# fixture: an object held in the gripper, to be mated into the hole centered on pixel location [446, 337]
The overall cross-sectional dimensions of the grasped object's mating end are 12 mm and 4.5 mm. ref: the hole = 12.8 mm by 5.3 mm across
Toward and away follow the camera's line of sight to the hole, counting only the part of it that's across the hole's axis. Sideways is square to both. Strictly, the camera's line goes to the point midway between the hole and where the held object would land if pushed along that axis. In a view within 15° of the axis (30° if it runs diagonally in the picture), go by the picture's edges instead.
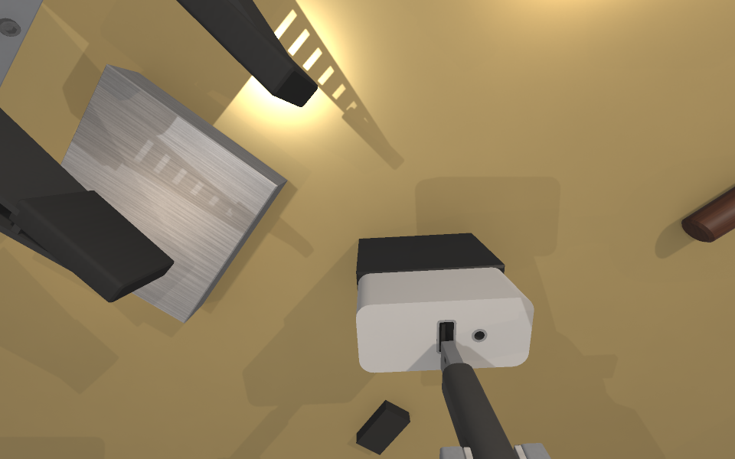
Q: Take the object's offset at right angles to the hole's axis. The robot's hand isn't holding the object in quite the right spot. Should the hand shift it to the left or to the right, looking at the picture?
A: It should shift it to the right.
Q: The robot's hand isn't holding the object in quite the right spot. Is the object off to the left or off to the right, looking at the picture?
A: It's off to the left.
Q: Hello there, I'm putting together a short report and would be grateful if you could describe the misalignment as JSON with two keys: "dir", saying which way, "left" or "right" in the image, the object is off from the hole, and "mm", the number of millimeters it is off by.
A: {"dir": "left", "mm": 2.0}
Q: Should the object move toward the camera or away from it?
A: toward
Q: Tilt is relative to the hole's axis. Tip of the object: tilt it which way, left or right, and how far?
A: 2° to the right
